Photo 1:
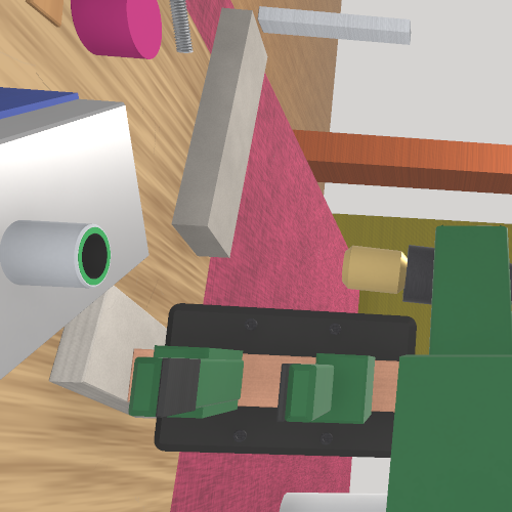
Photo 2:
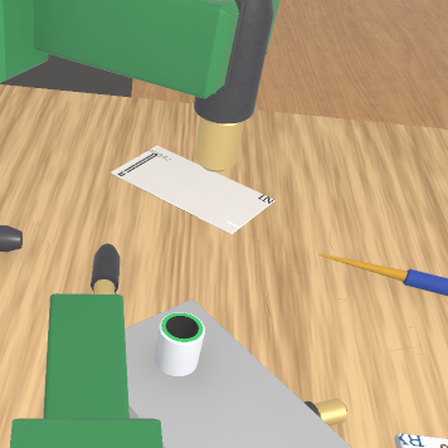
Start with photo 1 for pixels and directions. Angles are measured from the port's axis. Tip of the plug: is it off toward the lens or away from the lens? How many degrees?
Toward the lens, 4°

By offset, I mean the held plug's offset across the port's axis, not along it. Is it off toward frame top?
Yes

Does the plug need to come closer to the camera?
No.

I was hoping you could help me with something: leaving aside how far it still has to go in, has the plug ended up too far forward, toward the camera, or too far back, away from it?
forward

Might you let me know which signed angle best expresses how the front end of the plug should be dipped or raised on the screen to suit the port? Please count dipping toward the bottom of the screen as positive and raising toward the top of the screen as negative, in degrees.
+3°

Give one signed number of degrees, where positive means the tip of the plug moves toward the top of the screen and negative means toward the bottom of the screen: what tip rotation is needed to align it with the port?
-3

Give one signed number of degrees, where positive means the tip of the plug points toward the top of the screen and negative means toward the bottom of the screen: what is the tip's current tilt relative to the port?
3
